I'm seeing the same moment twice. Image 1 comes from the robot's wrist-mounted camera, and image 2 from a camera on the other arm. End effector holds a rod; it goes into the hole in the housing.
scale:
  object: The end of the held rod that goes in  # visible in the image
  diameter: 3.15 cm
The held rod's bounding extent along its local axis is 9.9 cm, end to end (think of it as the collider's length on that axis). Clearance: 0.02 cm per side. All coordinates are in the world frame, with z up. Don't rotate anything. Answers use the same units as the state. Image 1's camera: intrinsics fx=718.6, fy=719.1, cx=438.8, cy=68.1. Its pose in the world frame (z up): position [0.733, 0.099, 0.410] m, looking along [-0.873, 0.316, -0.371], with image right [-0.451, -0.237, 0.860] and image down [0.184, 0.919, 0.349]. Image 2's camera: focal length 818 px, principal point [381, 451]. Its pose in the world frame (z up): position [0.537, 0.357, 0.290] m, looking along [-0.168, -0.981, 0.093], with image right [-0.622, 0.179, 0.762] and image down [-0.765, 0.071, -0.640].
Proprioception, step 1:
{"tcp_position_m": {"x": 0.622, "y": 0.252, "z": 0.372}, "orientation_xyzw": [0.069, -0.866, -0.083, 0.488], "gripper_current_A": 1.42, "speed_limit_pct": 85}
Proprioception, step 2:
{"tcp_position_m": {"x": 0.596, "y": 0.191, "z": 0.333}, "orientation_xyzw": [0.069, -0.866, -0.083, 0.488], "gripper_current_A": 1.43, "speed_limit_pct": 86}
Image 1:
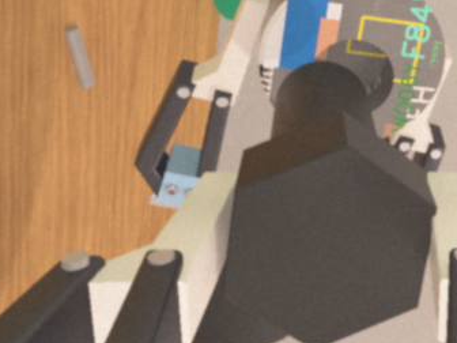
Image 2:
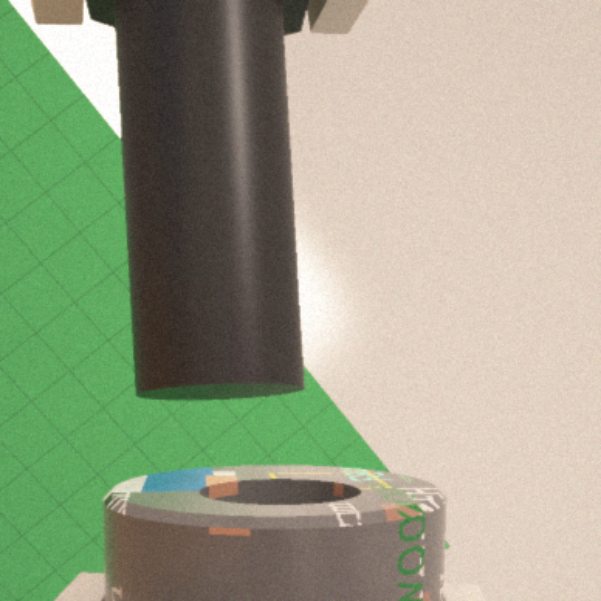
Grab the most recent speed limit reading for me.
86%

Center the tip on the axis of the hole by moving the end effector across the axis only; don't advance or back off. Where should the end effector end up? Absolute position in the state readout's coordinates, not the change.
{"x": 0.589, "y": 0.188, "z": 0.342}

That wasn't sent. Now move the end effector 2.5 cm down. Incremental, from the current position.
{"x": 0.000, "y": 0.000, "z": -0.025}
